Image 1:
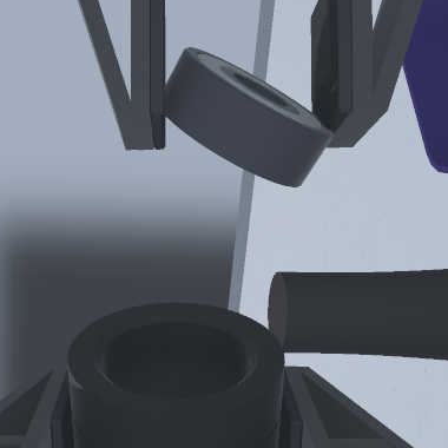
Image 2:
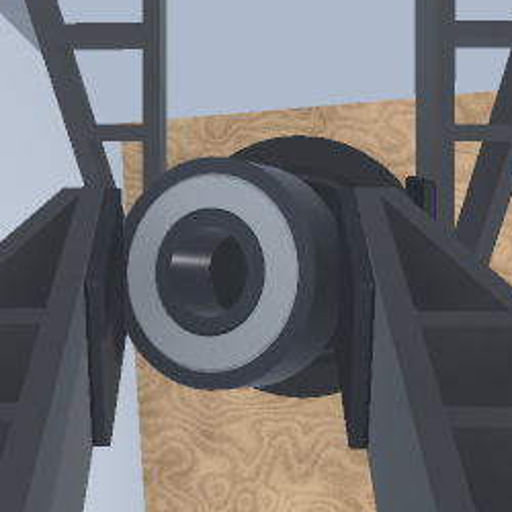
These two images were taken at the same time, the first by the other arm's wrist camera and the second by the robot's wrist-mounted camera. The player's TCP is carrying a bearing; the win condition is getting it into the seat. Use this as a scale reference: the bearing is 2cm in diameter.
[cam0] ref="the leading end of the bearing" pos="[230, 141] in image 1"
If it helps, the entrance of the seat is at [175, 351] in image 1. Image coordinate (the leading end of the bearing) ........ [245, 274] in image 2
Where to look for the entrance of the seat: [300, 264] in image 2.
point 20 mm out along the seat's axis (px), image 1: [175, 213]
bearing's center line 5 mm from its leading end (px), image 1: [252, 103]
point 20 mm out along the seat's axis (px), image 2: [312, 259]
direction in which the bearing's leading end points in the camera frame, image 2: [0.52, 0.14, 0.84]
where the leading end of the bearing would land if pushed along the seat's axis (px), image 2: [241, 278]
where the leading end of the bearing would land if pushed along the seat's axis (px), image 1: [223, 345]

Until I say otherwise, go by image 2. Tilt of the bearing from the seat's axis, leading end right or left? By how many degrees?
right, 29°

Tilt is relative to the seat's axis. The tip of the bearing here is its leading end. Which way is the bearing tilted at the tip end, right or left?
Right

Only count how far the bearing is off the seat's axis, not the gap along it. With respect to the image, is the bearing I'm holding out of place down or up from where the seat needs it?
down

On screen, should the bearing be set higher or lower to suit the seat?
higher

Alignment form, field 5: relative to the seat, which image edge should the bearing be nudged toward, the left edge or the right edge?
Right edge

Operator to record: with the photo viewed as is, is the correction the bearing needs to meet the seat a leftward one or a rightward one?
Rightward

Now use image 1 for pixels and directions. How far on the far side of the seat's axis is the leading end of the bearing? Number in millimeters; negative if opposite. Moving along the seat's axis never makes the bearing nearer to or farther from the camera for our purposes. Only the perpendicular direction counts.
1.8
